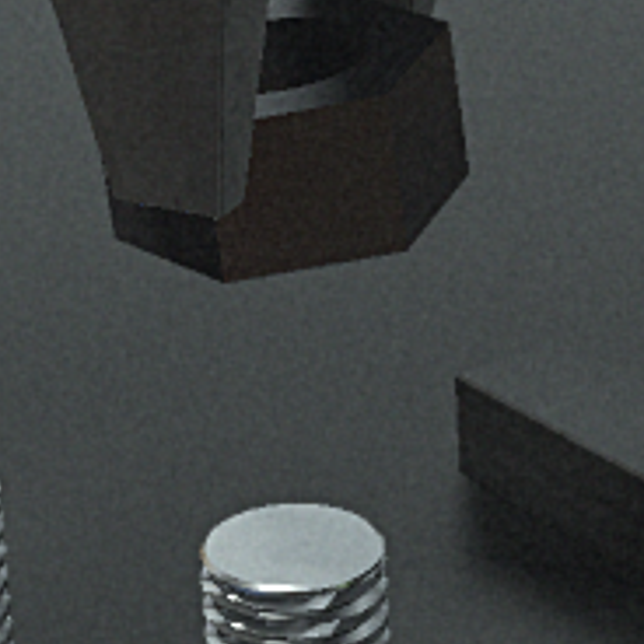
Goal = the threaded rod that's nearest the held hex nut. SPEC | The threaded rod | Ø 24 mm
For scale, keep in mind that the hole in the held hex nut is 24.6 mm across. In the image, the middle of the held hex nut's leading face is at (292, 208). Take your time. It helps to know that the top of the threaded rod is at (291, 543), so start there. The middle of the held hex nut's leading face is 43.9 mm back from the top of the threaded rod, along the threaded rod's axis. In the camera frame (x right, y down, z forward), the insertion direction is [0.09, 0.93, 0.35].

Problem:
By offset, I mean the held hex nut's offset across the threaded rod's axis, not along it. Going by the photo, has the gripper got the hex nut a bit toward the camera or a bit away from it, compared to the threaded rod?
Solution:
A bit away from the camera, 4.3 mm.
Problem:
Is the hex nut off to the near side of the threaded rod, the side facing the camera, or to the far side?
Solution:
far
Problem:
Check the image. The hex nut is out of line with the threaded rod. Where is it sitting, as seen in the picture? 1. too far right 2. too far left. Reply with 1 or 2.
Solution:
1
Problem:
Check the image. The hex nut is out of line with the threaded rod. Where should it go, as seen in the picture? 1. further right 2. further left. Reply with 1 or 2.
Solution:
2
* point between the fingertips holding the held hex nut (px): (272, 131)
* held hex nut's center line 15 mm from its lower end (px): (275, 96)
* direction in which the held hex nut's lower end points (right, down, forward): [0.17, 0.92, 0.34]
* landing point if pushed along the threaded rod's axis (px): (311, 526)
